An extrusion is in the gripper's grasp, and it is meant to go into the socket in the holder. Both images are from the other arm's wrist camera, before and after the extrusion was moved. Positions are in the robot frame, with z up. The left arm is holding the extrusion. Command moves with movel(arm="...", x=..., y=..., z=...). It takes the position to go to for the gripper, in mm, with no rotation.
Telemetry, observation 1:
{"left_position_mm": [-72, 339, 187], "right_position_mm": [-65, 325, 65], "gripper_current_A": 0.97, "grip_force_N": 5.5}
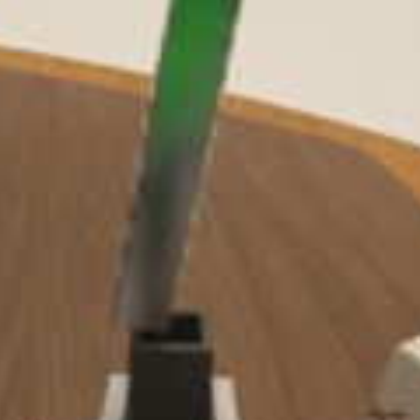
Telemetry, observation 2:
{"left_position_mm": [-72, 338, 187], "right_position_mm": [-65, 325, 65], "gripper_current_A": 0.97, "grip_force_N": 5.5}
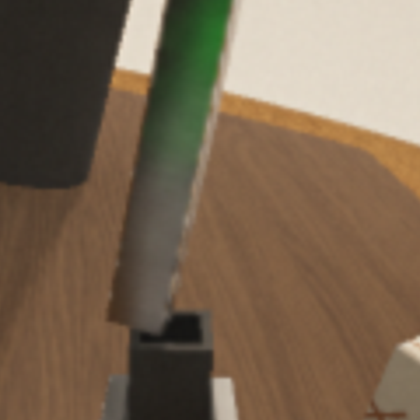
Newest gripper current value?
0.97 A
